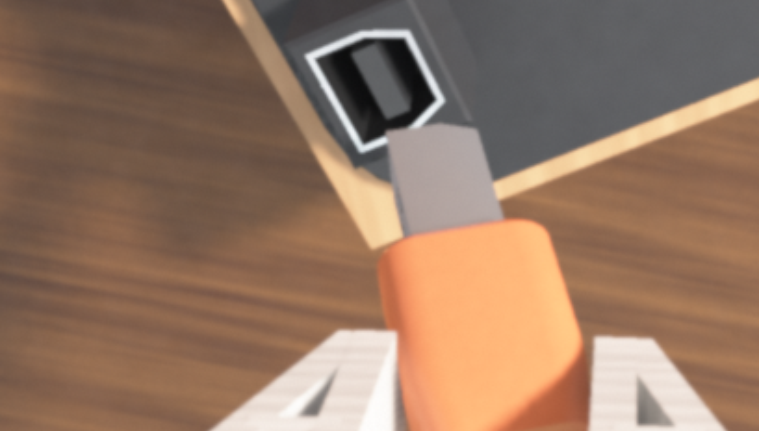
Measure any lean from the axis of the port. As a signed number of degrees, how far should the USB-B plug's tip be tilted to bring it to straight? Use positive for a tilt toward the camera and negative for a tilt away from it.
-17°
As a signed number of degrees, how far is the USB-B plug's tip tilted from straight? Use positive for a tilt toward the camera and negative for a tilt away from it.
+17°
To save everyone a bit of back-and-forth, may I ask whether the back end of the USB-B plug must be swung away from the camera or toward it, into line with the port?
Toward
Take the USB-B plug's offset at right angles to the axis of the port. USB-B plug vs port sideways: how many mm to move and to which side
5.2 mm, left
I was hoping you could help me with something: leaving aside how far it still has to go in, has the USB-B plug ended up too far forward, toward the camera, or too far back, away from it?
back
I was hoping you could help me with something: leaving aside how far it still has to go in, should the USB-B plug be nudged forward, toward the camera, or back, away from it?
forward
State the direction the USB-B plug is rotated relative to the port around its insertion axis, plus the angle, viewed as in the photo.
clockwise, 22°
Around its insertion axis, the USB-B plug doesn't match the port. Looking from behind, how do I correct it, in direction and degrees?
Counter-clockwise by 22°
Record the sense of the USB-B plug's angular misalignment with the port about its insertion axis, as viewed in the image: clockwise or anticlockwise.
clockwise
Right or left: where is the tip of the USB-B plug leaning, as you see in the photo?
left
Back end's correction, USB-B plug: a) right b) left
b
